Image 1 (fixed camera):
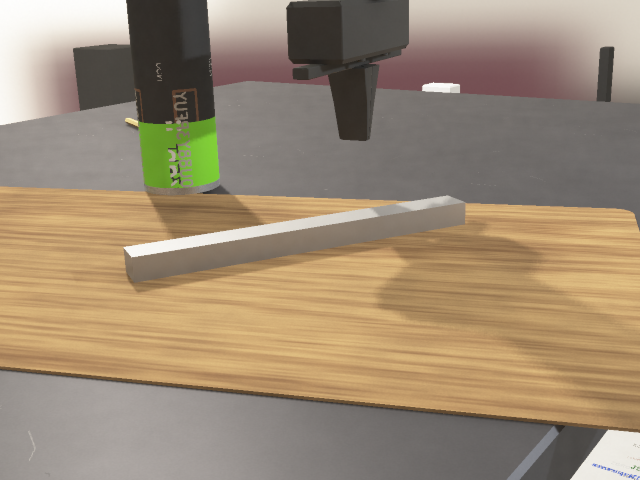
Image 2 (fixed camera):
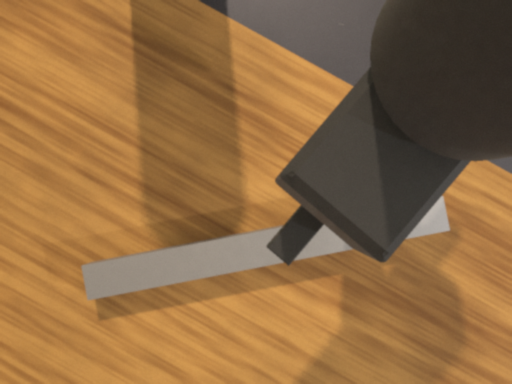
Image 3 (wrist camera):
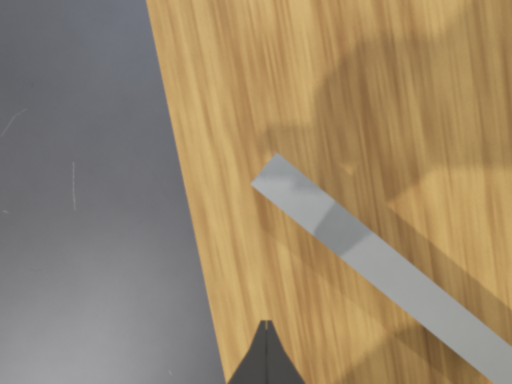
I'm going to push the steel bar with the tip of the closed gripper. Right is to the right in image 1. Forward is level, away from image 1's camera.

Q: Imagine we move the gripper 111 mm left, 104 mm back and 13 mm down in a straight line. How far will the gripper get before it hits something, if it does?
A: All the way
